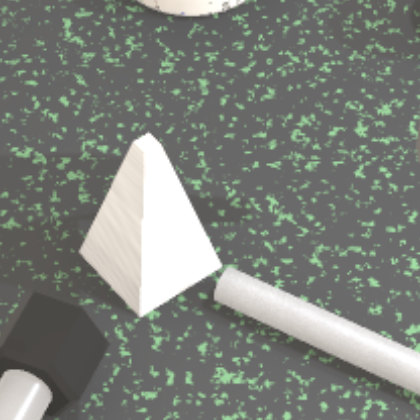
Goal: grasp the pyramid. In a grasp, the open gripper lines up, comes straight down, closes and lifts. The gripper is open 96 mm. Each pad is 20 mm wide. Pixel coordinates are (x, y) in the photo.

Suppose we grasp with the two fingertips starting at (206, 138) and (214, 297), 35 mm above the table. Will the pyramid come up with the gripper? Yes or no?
No
